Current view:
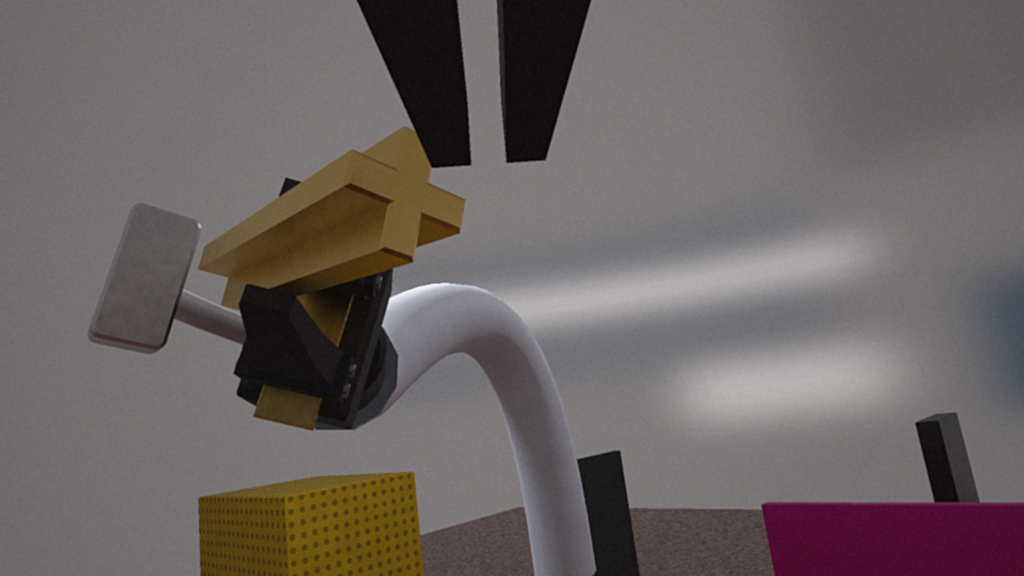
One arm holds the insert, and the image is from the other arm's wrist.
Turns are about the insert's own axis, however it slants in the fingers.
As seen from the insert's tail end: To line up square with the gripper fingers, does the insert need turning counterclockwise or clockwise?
Counterclockwise
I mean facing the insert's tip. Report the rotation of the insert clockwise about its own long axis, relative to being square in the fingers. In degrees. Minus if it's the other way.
-5
